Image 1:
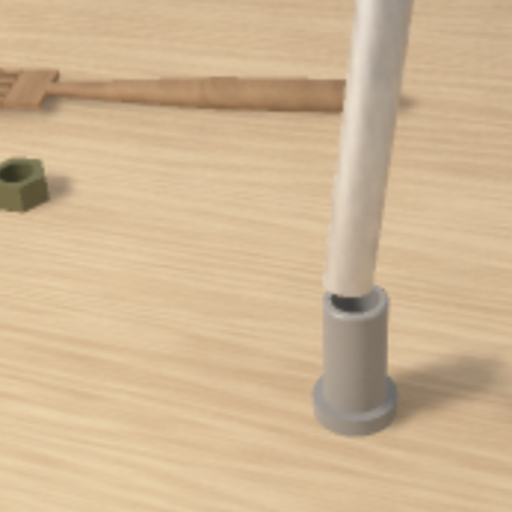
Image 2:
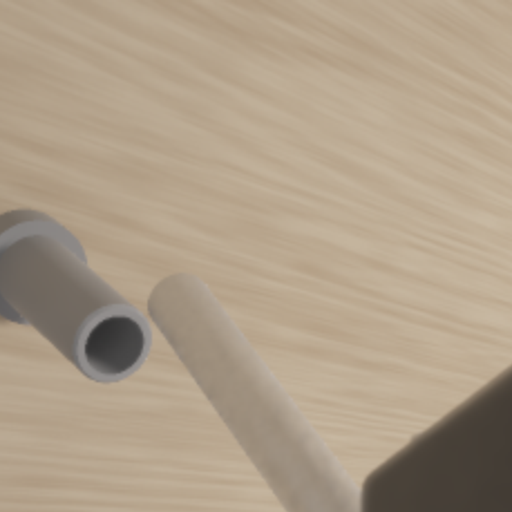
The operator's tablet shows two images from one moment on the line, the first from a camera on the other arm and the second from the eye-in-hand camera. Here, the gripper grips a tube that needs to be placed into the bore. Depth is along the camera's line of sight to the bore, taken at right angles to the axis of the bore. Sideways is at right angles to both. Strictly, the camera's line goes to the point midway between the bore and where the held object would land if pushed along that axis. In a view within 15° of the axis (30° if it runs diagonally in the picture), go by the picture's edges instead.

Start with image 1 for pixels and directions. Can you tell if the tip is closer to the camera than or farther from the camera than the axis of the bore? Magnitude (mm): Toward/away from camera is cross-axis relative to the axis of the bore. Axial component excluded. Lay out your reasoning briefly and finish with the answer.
Image 1: tip at [347, 284], bore at [355, 298]
Image 2: tip at [178, 301], bore at [115, 345]
Let g be the gap along the axis, d the offset away from image 1's camera, and s the offset to the right in image 1
s ≈ -1.2 mm
In image 1 it looks 2.1 mm out along the axis: 0.79 g + 0.61 d = 2.1
In image 2 it looks -9.1 mm across the axis (down is positive): 0.72 d + 0.69 s = -9.1
Solving: g = 11.5 mm, d = -11.5 mm
Final answer: 11.5 mm closer
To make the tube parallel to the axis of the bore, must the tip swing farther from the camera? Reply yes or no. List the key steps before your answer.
If it were straight, the tube would be seen about 53° from end-on
It's seen about 61° from end-on
Its rear end leans 61 - 53 = 8° farther from the camera, so its tip points closer to the camera
Final answer: Yes
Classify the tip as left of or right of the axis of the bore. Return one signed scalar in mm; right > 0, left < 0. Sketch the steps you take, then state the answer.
Tip at [347, 284], bore at [355, 298]
Gap along the axis ≈ 11.4 mm
Pushed straight in, it lands at [347, 341]
Its miss has a component of 7.6 px left
Scale that way ≈ 6.14 px/mm
Offset = 7.6 / 6.14 = 1.2 mm
Final answer: -1.2
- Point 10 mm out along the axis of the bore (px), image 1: [355, 249]
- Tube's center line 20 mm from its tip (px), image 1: [363, 165]
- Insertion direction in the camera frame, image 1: [0.07, 0.76, 0.64]
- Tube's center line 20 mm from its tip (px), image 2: [251, 402]
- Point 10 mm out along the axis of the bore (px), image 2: [155, 382]
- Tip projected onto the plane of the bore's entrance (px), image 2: [129, 260]
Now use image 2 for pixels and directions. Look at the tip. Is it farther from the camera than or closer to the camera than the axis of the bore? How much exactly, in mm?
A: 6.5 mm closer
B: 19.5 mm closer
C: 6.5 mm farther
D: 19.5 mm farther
A
